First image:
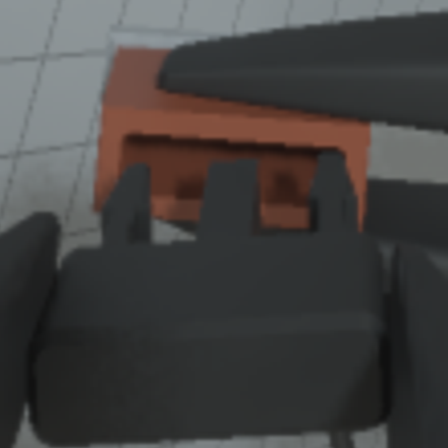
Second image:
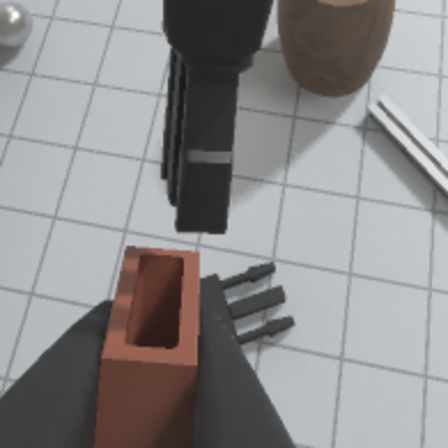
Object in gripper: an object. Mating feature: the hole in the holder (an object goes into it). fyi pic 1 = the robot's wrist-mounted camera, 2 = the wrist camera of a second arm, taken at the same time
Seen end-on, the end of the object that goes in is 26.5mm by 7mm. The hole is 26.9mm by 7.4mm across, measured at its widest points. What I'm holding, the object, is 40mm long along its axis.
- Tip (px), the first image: [236, 190]
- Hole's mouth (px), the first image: [232, 171]
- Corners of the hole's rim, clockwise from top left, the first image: [121, 131], [347, 148], [341, 210], [116, 194]
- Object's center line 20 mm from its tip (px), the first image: [224, 274]
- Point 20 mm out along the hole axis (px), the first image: [230, 245]
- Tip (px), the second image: [190, 201]
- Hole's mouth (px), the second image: [157, 296]
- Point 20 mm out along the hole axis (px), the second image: [167, 167]
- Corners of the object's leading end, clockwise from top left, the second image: [160, 174], [202, 176], [227, 234], [176, 233]
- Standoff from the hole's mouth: 15.2 mm
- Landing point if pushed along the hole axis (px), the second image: [182, 299]
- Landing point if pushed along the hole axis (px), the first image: [236, 138]
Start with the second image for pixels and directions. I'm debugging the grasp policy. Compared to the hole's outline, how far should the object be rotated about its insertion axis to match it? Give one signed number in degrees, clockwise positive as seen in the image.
8°
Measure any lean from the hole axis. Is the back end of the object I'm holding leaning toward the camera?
No.
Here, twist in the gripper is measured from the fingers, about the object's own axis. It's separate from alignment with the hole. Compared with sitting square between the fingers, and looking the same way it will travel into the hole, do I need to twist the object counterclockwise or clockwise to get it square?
clockwise
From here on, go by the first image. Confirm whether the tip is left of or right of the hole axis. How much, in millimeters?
0.5 mm right
